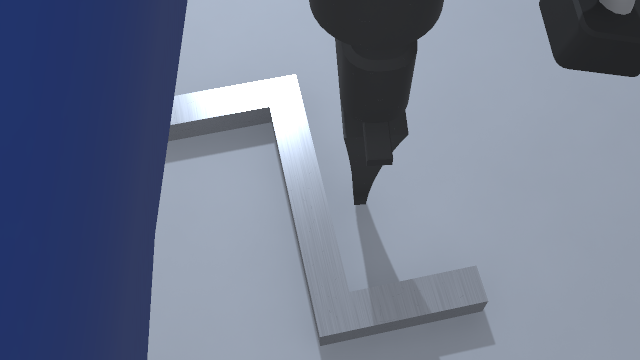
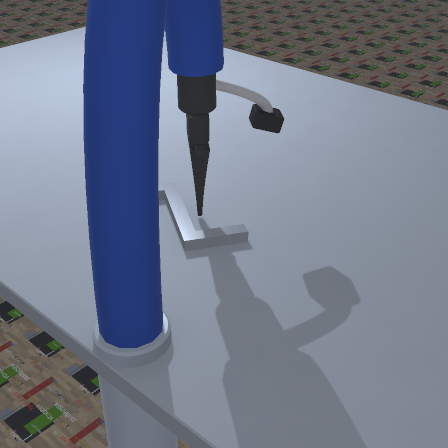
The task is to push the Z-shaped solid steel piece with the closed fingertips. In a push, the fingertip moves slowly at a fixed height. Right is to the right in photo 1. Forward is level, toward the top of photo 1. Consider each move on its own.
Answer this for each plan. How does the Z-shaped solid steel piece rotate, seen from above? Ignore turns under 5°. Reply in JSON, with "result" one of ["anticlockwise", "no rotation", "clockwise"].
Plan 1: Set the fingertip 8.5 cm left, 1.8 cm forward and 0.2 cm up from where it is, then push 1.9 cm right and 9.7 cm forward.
{"result": "clockwise"}
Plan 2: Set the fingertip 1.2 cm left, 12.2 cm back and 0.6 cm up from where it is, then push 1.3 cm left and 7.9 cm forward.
{"result": "no rotation"}
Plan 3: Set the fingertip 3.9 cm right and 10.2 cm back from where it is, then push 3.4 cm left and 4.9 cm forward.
{"result": "no rotation"}
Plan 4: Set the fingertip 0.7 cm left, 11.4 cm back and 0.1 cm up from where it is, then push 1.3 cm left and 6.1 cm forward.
{"result": "no rotation"}
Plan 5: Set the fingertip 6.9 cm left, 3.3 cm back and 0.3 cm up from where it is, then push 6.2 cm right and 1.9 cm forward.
{"result": "anticlockwise"}
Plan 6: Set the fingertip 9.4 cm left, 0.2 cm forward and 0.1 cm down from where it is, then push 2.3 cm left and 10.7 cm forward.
{"result": "clockwise"}
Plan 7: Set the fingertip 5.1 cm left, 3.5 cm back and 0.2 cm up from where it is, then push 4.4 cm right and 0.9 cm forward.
{"result": "anticlockwise"}
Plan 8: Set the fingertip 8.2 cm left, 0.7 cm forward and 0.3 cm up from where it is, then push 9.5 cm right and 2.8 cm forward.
{"result": "clockwise"}
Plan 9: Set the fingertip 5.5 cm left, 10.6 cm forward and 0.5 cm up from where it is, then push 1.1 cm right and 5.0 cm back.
{"result": "no rotation"}
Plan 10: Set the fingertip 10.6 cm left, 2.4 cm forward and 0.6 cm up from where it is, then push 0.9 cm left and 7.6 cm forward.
{"result": "clockwise"}
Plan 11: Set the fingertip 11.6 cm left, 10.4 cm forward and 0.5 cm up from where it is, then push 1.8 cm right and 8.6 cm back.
{"result": "anticlockwise"}
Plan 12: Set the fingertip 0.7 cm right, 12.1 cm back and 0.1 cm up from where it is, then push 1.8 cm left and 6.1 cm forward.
{"result": "no rotation"}
